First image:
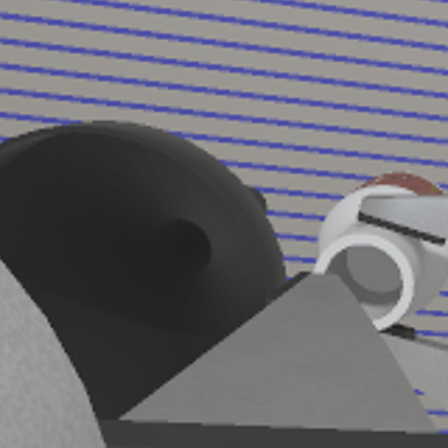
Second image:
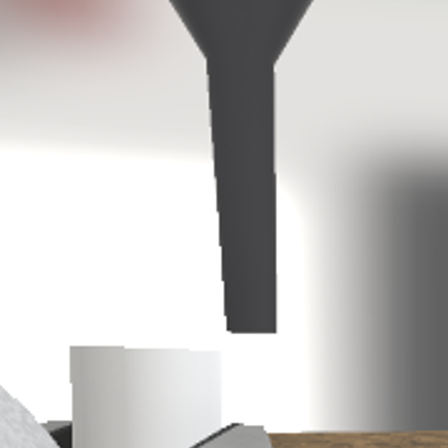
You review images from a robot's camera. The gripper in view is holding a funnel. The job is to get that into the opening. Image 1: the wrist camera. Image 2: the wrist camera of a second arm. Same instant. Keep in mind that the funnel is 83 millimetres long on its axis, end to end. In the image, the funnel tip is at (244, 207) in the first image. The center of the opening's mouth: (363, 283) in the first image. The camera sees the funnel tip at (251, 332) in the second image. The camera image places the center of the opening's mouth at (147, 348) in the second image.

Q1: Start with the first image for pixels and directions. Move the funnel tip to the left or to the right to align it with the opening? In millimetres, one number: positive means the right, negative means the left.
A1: 23

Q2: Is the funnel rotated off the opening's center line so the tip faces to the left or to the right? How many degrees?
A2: 1° left

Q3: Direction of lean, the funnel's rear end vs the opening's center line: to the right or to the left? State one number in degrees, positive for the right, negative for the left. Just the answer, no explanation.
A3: 1

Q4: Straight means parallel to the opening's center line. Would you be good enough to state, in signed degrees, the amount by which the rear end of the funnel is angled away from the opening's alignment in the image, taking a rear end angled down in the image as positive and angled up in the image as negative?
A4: +2°

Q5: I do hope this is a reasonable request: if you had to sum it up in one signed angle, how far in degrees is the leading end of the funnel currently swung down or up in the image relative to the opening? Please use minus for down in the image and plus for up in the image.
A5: +2°

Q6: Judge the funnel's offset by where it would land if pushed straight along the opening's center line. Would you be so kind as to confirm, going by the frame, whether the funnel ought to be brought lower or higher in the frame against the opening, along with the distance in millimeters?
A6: Lower, 17 mm

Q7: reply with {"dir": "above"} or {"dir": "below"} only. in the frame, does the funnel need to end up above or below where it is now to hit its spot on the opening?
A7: {"dir": "below"}

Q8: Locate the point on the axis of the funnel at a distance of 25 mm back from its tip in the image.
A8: (214, 227)

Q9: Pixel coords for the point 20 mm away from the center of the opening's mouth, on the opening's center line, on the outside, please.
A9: (349, 302)

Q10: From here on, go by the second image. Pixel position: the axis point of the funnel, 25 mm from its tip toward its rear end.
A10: (245, 191)

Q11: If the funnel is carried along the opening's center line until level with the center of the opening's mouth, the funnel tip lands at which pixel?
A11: (252, 354)

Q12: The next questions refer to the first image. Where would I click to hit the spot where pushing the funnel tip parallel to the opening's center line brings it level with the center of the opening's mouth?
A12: (249, 205)
